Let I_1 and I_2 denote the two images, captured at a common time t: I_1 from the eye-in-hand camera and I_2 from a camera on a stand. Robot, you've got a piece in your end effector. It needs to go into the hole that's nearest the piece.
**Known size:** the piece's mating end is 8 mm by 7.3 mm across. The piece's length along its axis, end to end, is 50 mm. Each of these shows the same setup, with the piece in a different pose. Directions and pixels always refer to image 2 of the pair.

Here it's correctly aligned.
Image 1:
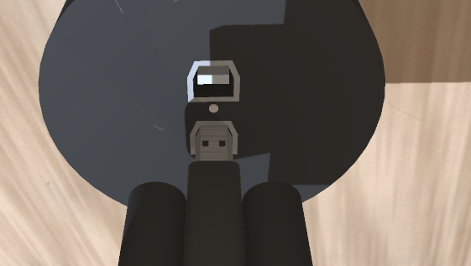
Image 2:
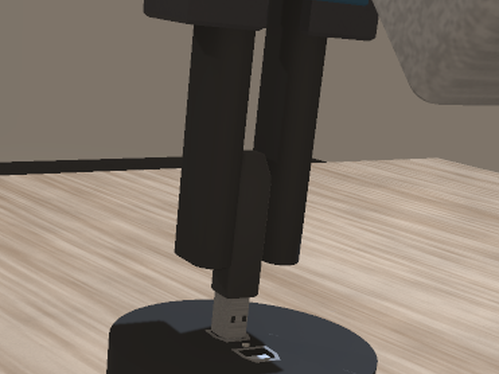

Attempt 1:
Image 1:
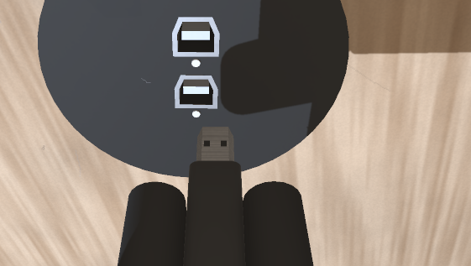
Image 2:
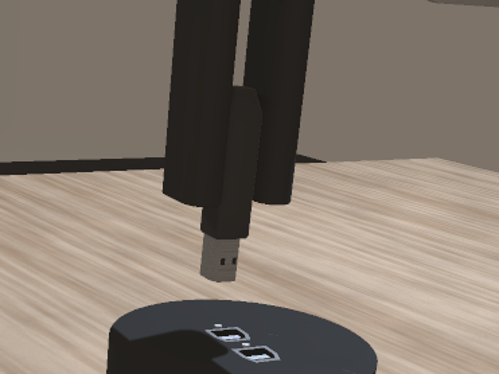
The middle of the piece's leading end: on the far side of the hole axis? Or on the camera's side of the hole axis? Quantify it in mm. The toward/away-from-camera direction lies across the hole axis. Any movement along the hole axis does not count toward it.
Camera's side, 1.8 mm

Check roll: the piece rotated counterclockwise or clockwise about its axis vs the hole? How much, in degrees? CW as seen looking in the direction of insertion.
Counterclockwise, 1 degree

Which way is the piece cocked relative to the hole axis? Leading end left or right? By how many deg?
0 degrees

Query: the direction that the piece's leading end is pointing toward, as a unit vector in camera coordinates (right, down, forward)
[-0.12, 0.94, 0.31]
